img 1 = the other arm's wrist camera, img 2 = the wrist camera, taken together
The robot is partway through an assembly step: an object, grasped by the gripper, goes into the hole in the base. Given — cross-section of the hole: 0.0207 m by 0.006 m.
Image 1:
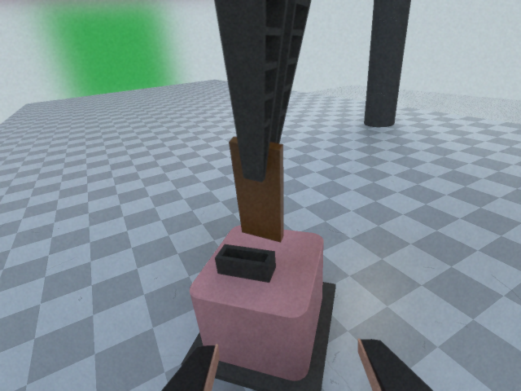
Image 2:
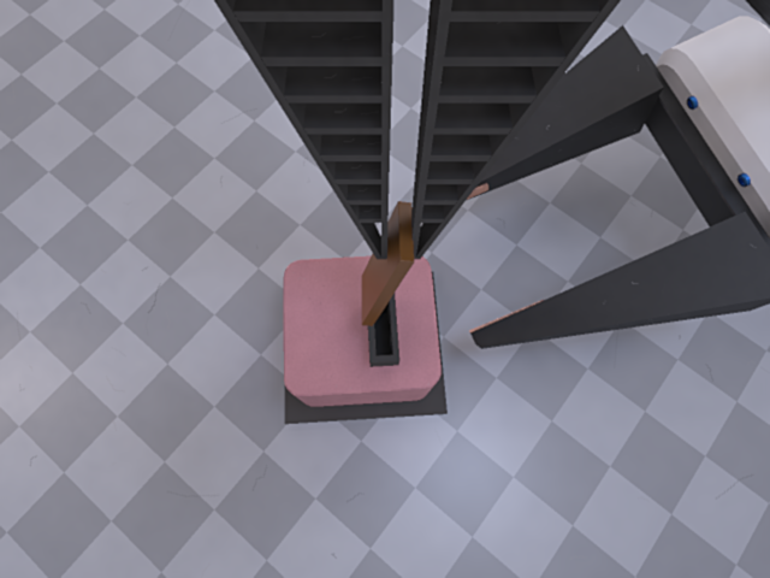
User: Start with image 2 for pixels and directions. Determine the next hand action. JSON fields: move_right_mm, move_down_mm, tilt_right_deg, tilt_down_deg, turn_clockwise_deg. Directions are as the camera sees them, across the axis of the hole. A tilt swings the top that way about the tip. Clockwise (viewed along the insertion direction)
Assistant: {"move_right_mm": 5.7, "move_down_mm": 7.1, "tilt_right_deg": -14, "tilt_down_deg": 7, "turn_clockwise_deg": -4}
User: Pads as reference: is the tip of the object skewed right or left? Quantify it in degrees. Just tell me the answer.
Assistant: left, 14 degrees
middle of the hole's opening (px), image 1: (244, 254)
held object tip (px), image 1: (262, 234)
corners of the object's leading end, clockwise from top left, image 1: (245, 226), (283, 236), (280, 242), (241, 232)
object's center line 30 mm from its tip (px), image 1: (258, 183)
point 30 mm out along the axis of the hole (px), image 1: (237, 196)
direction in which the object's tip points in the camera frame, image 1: [0.05, 0.74, 0.67]
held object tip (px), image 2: (366, 300)
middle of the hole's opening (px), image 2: (382, 326)
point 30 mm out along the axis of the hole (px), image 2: (384, 303)
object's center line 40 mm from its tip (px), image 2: (397, 245)
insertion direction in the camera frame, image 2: [-0.01, 0.31, 0.95]
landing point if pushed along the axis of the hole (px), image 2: (366, 307)
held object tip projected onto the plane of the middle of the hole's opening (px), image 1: (263, 249)
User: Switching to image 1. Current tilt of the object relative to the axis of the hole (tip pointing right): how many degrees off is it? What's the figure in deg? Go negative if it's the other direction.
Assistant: 0
